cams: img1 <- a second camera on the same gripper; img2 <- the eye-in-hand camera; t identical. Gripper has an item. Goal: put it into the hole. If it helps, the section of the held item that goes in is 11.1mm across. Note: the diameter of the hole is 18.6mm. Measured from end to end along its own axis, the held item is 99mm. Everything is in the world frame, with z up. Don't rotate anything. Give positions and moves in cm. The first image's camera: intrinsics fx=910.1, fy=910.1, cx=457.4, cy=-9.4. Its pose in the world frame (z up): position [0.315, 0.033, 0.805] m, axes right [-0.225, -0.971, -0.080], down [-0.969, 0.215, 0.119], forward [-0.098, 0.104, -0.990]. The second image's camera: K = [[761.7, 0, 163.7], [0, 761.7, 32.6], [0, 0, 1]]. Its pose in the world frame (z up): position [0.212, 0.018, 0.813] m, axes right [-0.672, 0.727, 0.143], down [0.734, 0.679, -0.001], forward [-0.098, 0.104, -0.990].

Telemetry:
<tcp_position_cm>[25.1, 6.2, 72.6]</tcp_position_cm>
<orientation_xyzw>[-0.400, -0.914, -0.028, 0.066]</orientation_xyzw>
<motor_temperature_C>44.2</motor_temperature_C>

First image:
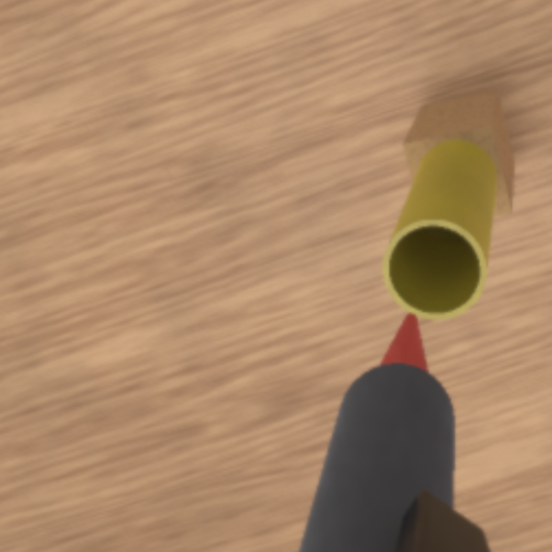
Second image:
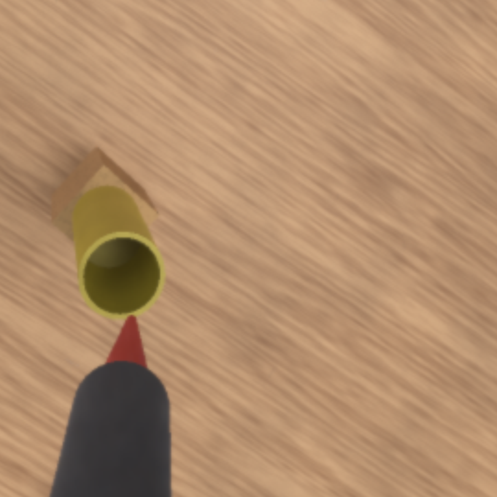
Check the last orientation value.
[-0.400, -0.914, -0.028, 0.066]
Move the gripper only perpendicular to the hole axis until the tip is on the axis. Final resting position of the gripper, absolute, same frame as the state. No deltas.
[24.9, 6.1, 72.6]
